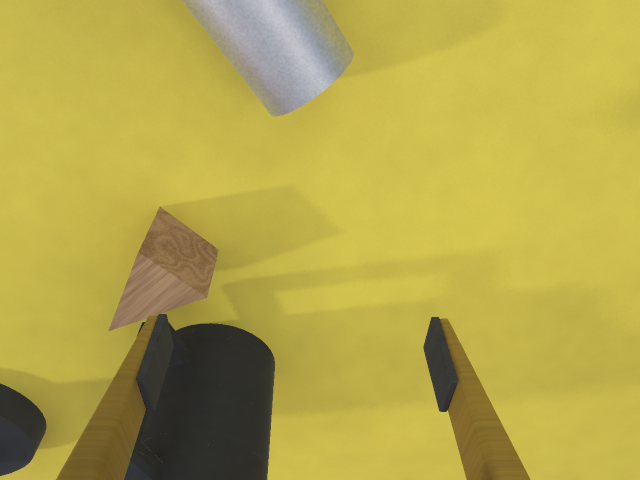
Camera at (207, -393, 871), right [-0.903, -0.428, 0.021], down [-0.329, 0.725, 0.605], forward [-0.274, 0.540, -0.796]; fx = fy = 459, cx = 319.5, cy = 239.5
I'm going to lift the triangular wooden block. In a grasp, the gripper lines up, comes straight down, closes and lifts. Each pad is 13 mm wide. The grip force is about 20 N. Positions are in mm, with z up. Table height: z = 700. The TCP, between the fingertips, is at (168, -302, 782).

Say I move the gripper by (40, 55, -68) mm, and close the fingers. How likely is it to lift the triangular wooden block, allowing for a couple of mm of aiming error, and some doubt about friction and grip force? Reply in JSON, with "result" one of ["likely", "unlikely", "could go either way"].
{"result": "likely"}
